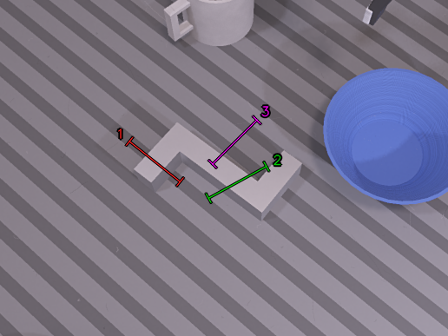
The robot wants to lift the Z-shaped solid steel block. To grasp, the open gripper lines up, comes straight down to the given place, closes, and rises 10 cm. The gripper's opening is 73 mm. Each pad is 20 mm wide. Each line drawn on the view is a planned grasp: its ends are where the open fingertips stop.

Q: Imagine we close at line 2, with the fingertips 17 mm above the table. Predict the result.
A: A finger hits the Z-shaped solid steel block on the way in.
